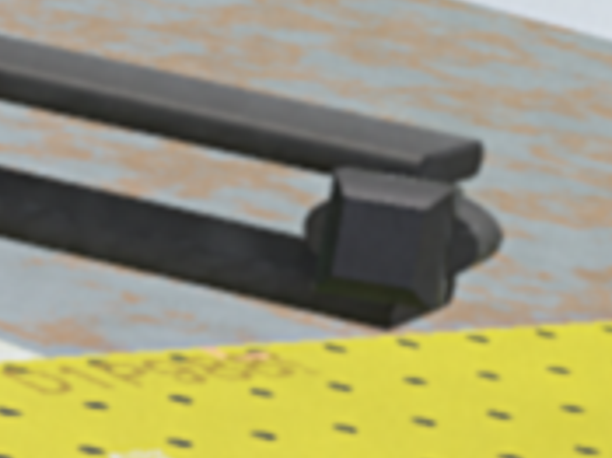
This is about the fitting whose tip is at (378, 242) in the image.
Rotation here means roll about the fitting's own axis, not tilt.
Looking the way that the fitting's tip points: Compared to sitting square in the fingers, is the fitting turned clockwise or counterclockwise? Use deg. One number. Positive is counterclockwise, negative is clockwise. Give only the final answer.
-2
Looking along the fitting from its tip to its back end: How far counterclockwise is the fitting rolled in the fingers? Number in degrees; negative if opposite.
2
